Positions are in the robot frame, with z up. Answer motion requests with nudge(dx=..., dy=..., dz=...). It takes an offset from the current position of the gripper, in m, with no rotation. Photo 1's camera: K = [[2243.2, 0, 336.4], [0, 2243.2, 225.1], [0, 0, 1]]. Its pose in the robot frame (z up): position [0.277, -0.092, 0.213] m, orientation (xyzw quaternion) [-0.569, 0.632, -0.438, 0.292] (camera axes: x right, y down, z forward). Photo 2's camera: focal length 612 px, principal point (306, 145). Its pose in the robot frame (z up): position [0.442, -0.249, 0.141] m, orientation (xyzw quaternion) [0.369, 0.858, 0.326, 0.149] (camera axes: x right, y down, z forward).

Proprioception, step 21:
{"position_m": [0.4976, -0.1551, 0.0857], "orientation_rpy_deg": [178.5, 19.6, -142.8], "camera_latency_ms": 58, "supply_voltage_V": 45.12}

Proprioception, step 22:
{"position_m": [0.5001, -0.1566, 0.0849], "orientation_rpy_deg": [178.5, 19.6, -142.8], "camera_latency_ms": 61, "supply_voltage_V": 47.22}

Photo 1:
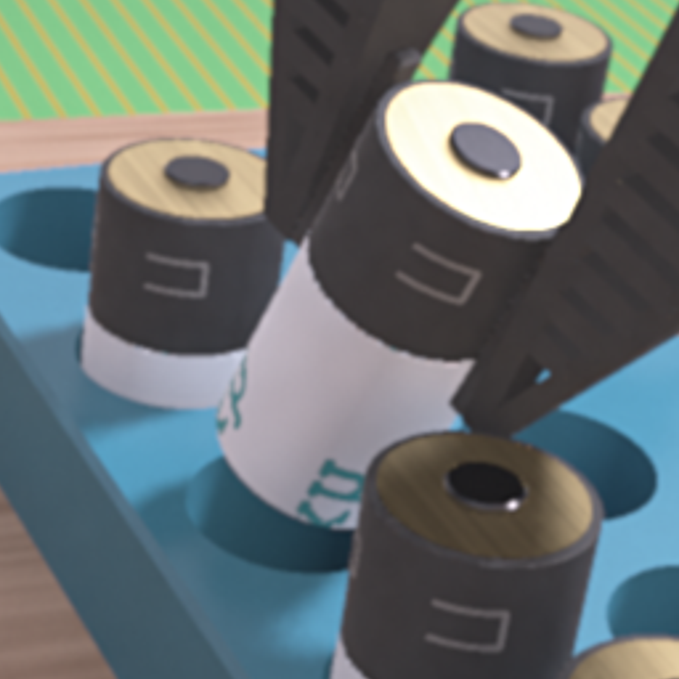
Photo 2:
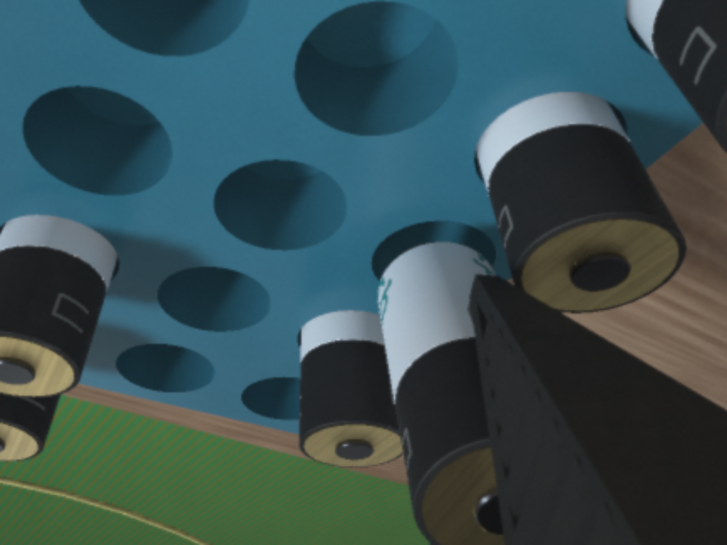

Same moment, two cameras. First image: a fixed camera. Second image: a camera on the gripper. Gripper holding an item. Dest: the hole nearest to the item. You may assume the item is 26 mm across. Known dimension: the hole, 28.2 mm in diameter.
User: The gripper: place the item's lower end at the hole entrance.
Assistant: nudge(dx=0.0003, dy=0.0009, dz=-0.0091)
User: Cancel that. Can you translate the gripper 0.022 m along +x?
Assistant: nudge(dx=0.0220, dy=0.0000, dz=0.0000)
